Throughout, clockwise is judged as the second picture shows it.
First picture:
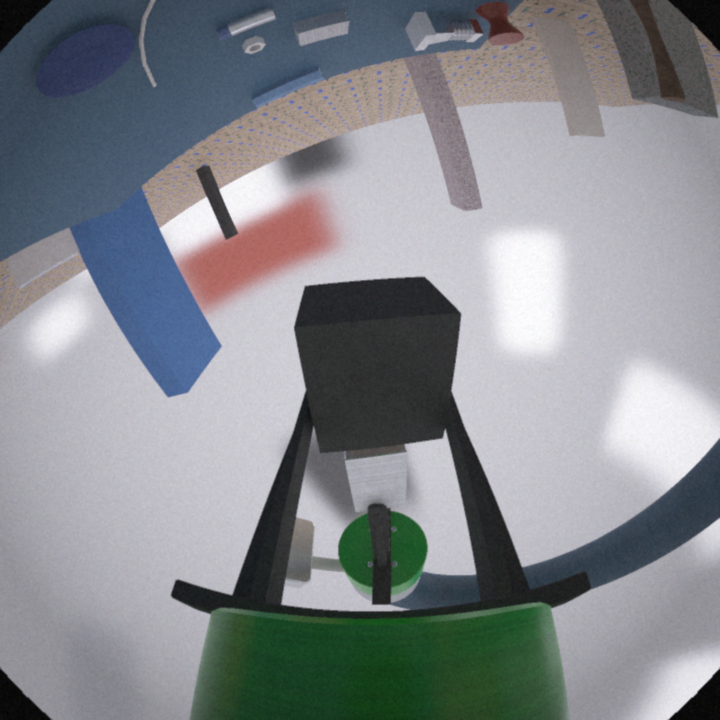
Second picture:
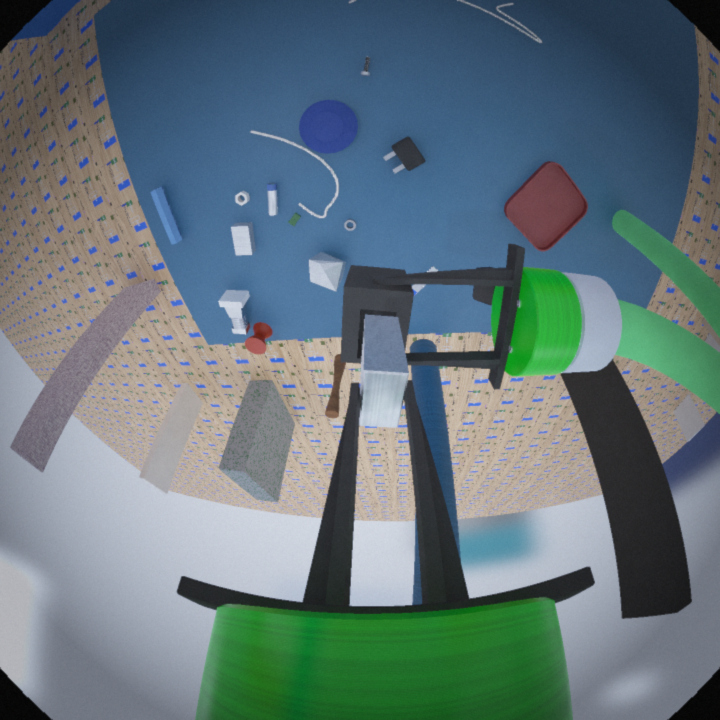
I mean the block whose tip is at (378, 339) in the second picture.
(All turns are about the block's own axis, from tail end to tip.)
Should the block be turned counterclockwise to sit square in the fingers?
yes
